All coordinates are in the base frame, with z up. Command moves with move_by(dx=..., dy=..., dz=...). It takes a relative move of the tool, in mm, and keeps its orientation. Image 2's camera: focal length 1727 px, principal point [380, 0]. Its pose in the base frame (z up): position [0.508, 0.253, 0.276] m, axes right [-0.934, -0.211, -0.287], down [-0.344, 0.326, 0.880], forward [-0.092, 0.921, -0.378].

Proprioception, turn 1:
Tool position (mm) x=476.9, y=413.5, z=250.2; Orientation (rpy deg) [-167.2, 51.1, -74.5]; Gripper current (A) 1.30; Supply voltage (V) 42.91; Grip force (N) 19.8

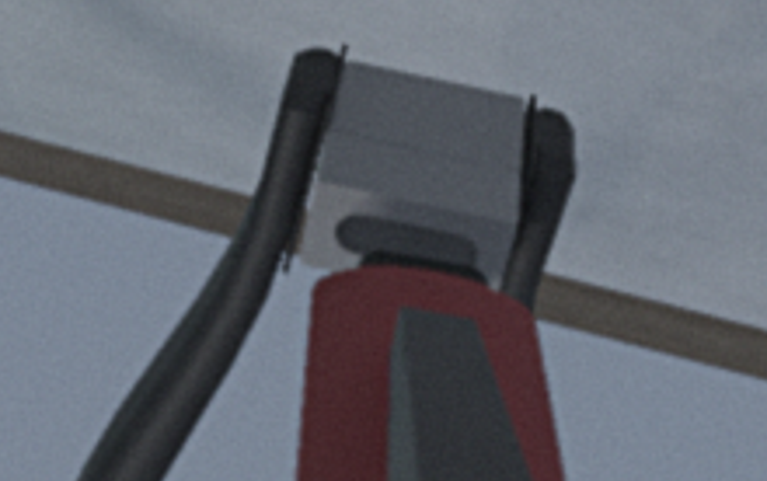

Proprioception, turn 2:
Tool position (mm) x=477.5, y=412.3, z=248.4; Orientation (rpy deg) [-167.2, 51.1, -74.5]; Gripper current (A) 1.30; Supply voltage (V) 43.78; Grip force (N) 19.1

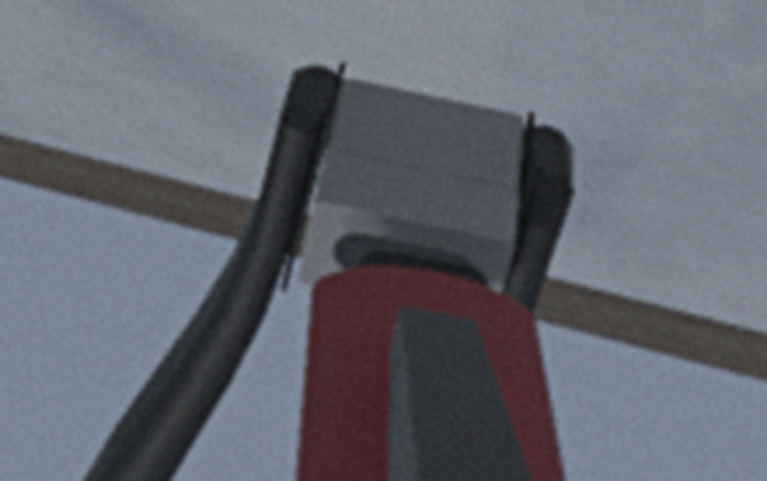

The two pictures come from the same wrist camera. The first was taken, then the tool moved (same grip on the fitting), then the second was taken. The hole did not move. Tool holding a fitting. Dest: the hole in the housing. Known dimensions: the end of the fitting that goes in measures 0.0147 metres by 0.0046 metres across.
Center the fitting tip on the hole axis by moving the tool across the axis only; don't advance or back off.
move_by(dx=2.1, dy=0.4, dz=0.3)

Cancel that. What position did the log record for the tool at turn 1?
x=476.9, y=413.5, z=250.2
